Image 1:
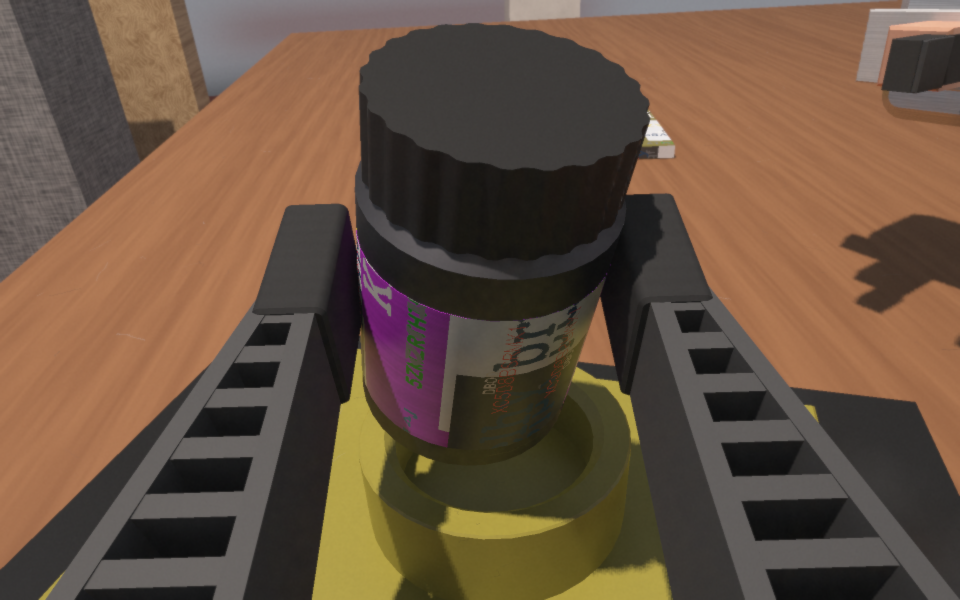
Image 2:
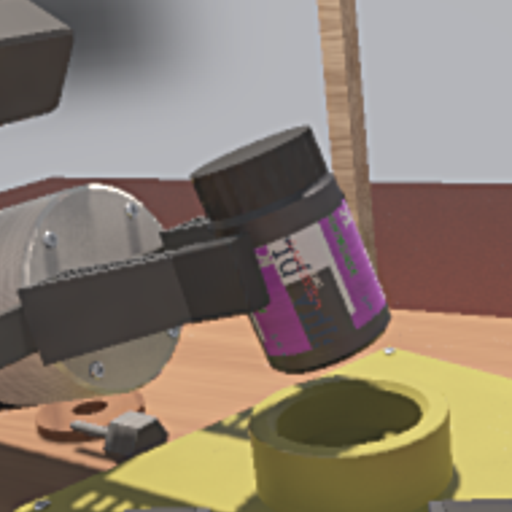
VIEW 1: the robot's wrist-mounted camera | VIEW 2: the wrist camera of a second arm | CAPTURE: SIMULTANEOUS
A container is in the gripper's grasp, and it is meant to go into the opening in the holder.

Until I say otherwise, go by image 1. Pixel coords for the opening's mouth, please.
(493, 426)

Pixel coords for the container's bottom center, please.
(464, 382)

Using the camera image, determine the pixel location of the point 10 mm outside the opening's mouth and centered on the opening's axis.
(491, 386)

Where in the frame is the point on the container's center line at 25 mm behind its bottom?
(478, 281)

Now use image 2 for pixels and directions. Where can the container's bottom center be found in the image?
(332, 345)

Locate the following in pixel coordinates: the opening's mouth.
(348, 410)

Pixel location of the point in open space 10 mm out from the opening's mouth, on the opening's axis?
(345, 375)

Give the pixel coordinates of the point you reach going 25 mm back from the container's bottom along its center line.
(297, 261)

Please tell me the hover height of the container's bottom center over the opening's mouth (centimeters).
1.60

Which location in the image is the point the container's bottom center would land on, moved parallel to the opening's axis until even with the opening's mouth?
(338, 400)

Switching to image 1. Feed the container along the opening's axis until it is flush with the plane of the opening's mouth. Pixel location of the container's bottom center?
(468, 448)

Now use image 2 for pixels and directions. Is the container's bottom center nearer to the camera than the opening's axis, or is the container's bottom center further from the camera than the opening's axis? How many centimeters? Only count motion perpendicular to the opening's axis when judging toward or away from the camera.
0.74 cm further

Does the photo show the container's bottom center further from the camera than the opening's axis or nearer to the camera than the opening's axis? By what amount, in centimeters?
0.74 cm further

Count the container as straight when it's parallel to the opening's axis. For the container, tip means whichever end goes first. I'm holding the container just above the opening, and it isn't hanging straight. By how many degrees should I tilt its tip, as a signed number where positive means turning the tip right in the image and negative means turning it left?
-16.9°

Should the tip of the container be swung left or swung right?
It should be swung left.

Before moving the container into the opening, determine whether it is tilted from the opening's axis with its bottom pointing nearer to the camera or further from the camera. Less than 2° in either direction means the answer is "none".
none

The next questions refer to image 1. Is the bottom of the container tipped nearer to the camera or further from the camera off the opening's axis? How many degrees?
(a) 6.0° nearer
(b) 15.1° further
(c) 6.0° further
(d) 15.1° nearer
b

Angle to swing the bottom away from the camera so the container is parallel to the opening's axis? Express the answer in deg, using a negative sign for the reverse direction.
-15.1

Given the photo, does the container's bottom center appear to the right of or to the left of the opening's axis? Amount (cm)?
0.50 cm left

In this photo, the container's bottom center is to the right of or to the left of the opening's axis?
Left
